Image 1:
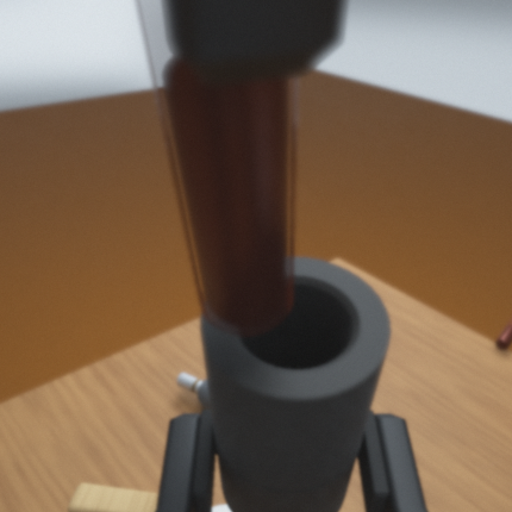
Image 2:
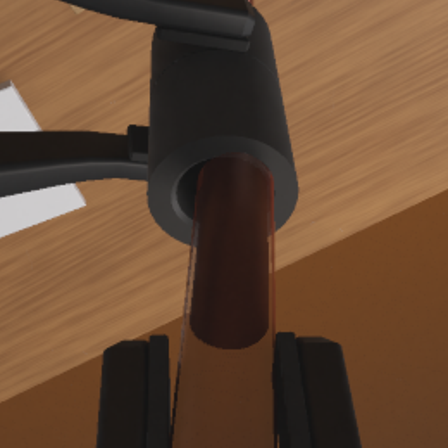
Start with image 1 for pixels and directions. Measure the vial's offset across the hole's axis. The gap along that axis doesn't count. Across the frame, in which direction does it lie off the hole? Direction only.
left

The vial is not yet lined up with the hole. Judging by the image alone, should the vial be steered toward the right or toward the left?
Toward the right

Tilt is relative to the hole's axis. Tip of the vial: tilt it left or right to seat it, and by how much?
Left by 2°

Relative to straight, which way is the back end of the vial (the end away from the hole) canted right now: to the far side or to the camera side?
Camera side
